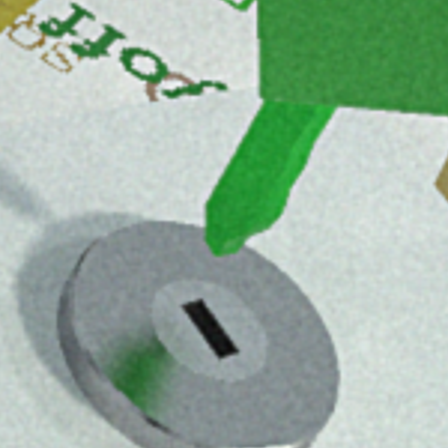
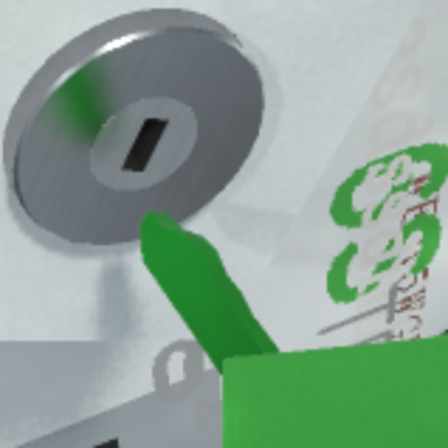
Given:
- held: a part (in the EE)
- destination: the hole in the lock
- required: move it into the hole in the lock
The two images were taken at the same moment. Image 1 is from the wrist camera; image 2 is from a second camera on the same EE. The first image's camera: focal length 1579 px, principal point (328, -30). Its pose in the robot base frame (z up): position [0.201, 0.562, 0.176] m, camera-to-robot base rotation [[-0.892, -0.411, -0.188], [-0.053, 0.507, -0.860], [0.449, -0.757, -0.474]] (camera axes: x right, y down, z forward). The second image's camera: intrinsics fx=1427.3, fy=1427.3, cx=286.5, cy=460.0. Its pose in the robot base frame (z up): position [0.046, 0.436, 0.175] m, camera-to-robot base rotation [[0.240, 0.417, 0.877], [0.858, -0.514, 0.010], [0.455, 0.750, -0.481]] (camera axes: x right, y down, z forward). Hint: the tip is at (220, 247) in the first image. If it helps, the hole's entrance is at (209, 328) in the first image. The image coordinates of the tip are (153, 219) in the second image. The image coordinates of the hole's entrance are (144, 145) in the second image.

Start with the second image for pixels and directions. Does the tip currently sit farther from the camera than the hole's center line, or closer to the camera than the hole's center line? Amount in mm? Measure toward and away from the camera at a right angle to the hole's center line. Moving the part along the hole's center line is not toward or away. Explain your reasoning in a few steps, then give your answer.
The second image: tip at (153, 219), hole at (144, 145)
The first image: tip at (220, 247), hole at (209, 328)
Let g be the gap along the axis, d the offset away from the second image's camera, and s the offset to the right in the second image
s ≈ -3.5 mm
In the second image it looks 7.3 mm out along the axis: 0.74 g + 0.67 d + 0.01 s = 7.3
In the first image it looks -3.5 mm across the axis (right is positive): -0.95 d + 0.31 s = -3.5
Solving: g = 7.6 mm, d = 2.5 mm
Final answer: Farther, 2.5 mm

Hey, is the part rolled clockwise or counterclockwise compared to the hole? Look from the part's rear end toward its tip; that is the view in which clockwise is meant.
Clockwise

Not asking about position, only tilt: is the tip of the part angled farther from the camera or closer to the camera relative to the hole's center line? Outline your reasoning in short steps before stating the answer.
If it were straight, the part would be seen about 50° from end-on
It's seen about 52° from end-on
Its rear end leans 52 - 50 = 2° farther from the camera, so its tip points closer to the camera
Final answer: Closer

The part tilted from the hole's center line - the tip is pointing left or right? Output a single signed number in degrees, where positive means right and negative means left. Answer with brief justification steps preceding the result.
Tip at (153, 219)
20 mm back along its center line: (243, 346)
If it were straight, that would be at (232, 348)
The difference has a component of 10.5 px right
At about 9.63 px/mm, that's 10.5 / 9.63 = 1.1 mm
Its rear end leans asin(1.1 / 20) = 3° that way, so its tip points left
Final answer: -3

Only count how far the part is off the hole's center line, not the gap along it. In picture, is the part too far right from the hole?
No
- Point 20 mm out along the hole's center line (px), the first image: (295, 194)
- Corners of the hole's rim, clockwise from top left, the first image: (179, 305), (201, 298), (240, 352), (218, 360)
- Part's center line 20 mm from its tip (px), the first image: (301, 111)
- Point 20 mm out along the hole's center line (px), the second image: (222, 268)
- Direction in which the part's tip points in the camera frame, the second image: [-0.51, -0.73, 0.45]
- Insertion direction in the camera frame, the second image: [-0.46, -0.75, 0.48]
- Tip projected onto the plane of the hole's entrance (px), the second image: (126, 174)
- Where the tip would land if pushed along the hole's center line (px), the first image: (190, 296)

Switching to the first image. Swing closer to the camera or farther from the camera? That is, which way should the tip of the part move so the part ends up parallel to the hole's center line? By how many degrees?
Closer, 4°
